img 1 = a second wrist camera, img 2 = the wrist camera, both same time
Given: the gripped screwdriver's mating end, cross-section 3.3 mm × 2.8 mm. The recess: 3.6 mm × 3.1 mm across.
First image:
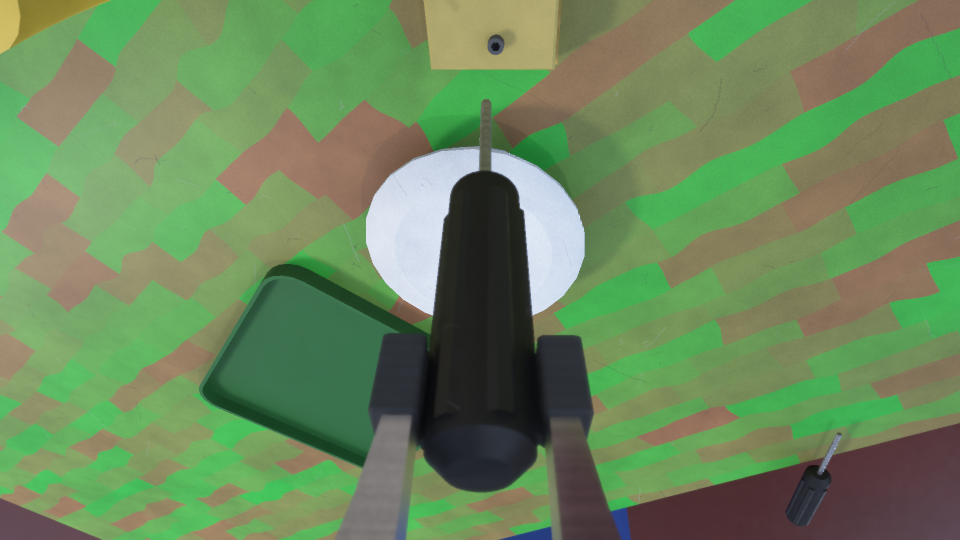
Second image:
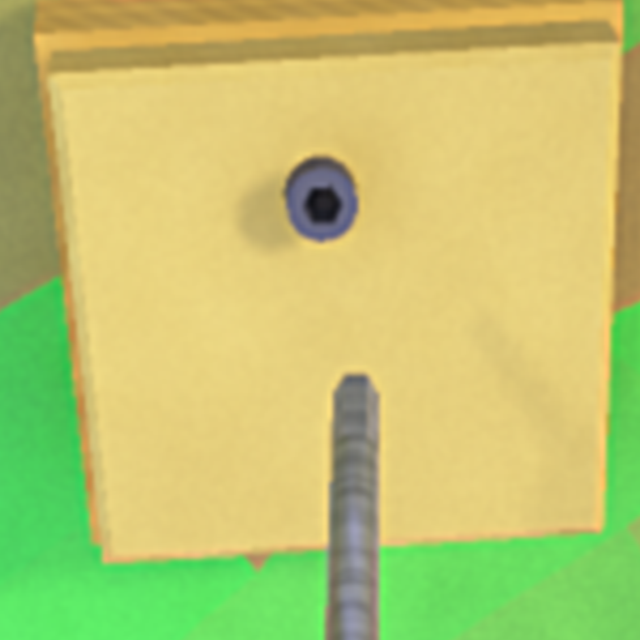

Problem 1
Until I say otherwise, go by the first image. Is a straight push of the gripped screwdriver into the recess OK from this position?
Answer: No. Tilt the gripped screwdriver's back end 3.8° left and 3.3° away from the camera, pivoting on its tip. Roll it 2.3° counterclockwise, as seen from its back end. Then guide it straight in.
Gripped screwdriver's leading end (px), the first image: (486,102)
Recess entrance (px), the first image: (495,46)
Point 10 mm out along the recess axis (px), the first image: (493,58)
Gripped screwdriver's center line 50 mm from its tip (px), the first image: (484,194)
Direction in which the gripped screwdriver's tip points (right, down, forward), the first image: [0.01, -0.67, 0.74]
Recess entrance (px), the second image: (322,205)
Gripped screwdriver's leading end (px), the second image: (355,392)
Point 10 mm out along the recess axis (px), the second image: (329,245)
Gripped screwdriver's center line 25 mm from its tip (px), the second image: (352,565)
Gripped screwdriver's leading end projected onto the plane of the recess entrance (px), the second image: (322,200)
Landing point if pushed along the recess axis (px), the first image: (495,48)
